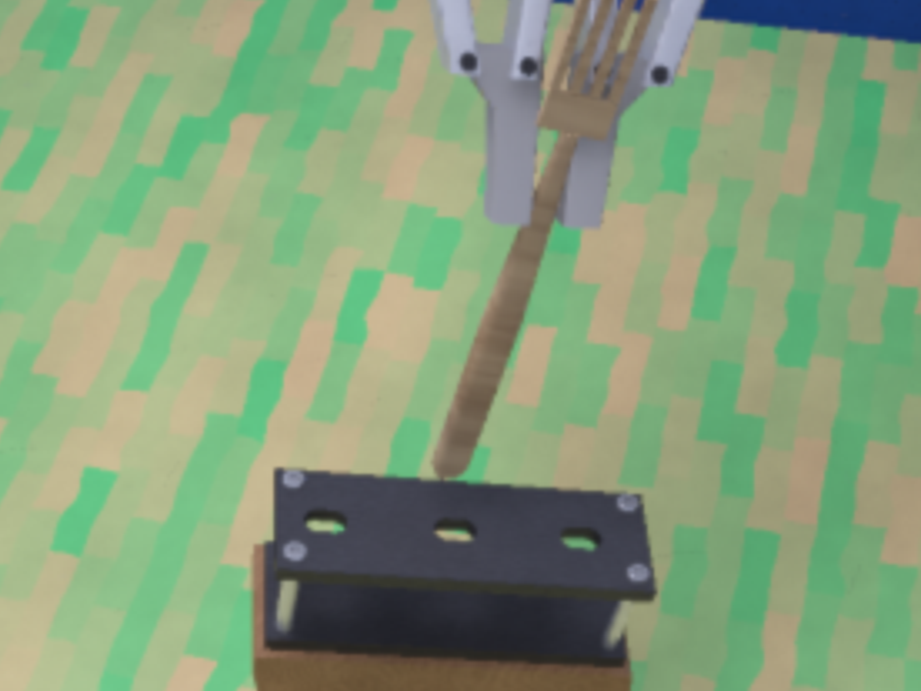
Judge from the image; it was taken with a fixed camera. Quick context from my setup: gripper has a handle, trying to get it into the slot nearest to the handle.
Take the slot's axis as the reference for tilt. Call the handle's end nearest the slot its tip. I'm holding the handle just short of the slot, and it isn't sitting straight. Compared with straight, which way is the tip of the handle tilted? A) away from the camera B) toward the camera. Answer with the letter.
B

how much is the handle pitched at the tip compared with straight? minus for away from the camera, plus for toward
+11.2°

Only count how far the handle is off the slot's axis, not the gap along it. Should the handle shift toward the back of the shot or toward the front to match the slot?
Toward the front

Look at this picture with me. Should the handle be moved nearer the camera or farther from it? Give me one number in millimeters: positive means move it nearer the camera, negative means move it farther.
+11.3 mm

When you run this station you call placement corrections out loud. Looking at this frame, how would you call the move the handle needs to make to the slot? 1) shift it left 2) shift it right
2

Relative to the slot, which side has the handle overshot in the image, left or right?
Left

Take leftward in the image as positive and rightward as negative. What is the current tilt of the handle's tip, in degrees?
4.2°

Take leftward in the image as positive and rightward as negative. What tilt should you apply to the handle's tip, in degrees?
-4.2°
